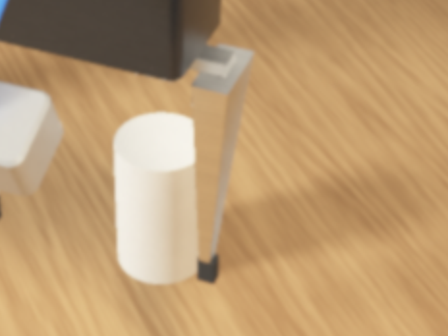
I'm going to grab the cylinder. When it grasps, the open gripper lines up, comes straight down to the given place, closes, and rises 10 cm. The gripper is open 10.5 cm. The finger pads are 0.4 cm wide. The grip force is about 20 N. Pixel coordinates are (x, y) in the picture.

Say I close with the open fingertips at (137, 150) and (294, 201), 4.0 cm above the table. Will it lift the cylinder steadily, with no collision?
No.
